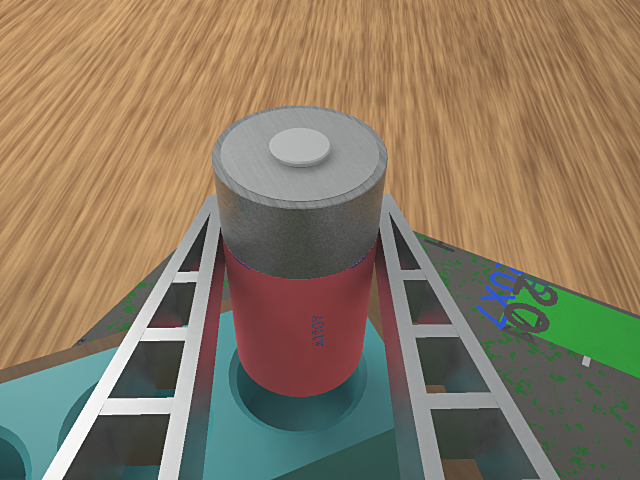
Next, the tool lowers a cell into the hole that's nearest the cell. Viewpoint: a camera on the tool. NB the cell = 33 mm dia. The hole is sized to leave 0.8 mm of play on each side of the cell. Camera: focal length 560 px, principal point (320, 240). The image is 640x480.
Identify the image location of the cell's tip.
(300, 341)

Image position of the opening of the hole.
(298, 369)

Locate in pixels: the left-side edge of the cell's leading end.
(237, 342)

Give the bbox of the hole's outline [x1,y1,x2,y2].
[236, 320, 360, 427]

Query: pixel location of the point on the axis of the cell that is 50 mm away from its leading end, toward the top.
(300, 195)

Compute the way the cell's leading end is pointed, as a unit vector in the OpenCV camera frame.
[-0.02, 0.72, 0.70]

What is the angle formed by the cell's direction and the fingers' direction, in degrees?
90 deg

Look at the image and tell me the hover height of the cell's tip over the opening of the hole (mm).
12.9 mm

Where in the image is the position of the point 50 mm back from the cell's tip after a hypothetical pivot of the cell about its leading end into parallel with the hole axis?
(299, 195)

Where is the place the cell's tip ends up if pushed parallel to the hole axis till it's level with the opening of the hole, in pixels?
(300, 368)

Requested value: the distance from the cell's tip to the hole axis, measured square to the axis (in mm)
0.7 mm
